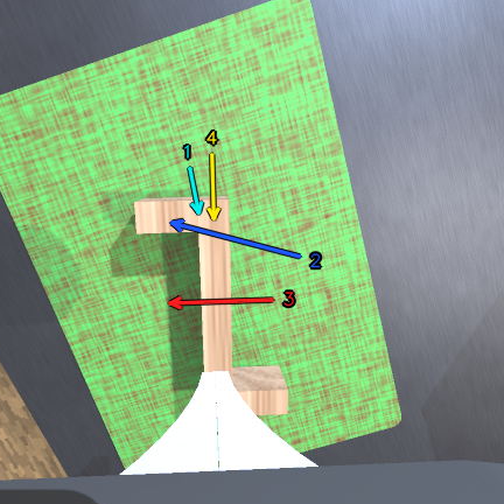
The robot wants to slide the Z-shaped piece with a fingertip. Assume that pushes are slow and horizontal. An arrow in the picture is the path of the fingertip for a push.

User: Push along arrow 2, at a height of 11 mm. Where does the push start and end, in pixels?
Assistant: From [299, 256] to [172, 223]

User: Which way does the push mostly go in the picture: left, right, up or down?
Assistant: left

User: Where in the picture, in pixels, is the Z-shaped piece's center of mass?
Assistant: [216, 307]

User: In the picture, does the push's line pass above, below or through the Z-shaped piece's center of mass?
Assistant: Above it

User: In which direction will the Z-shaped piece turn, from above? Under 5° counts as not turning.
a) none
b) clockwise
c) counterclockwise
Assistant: c
